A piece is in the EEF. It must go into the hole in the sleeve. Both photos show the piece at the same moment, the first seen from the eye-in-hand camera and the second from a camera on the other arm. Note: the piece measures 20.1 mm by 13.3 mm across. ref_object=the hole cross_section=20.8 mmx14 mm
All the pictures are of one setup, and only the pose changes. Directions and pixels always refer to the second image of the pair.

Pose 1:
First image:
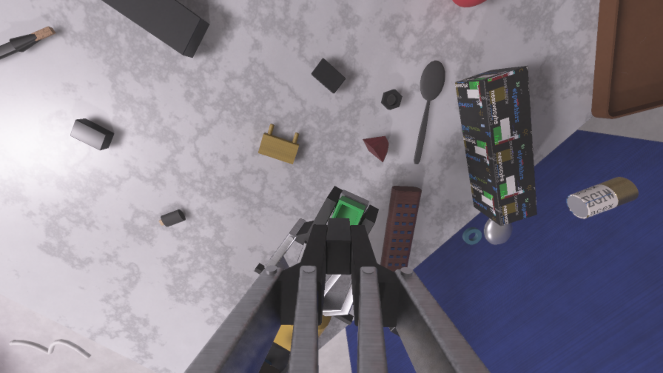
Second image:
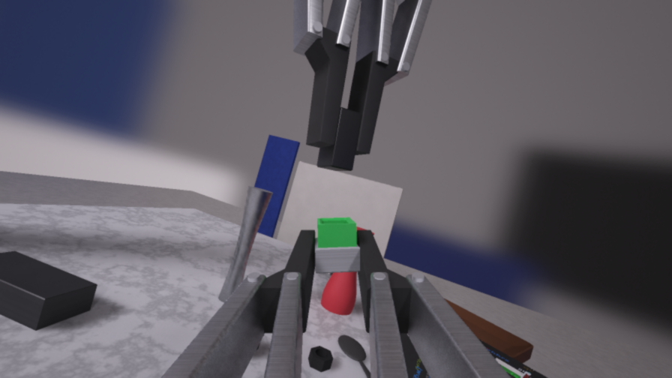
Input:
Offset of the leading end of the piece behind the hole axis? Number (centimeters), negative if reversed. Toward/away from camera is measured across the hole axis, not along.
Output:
0.24

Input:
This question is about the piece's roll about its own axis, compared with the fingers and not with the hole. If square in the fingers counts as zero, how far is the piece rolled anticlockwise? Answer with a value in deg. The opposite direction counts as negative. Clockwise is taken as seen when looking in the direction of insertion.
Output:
0

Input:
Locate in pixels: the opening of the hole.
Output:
(335, 220)

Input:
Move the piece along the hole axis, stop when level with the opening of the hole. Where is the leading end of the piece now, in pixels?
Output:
(334, 220)

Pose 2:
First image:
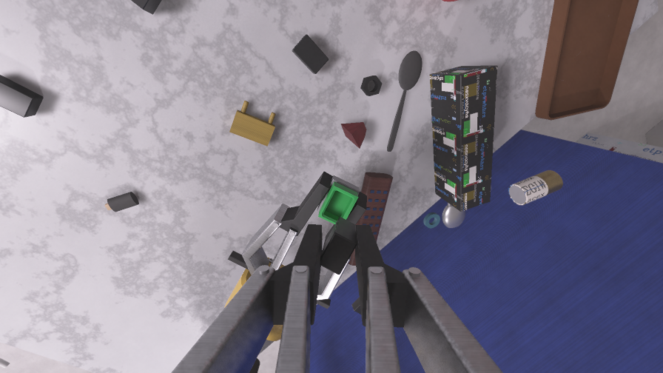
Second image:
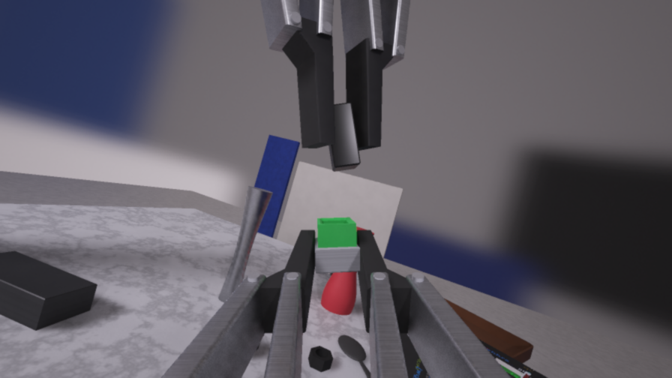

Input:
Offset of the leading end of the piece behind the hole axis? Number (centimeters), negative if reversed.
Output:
-0.55

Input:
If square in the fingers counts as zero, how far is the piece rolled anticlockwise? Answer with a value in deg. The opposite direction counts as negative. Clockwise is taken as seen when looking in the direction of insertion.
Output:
-27

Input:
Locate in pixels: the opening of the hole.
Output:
(335, 220)

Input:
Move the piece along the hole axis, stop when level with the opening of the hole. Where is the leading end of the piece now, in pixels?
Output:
(346, 221)
